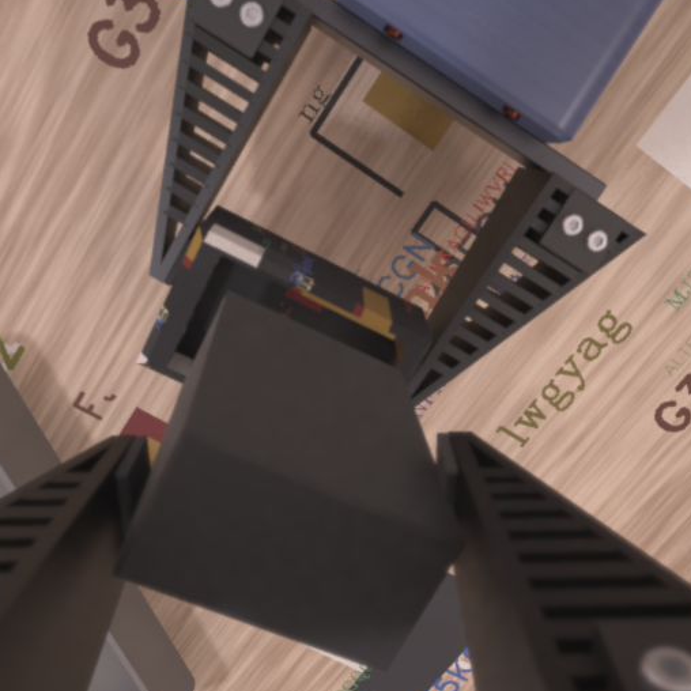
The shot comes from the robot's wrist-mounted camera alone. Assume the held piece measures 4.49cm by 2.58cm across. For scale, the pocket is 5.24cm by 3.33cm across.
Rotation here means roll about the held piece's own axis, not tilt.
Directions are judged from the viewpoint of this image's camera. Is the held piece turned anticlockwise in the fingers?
No
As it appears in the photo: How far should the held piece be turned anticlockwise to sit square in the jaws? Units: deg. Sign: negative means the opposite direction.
27
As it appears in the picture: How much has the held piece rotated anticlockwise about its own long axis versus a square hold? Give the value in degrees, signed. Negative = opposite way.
-27
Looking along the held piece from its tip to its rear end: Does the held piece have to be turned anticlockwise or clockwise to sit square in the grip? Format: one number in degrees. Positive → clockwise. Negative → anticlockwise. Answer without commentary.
27
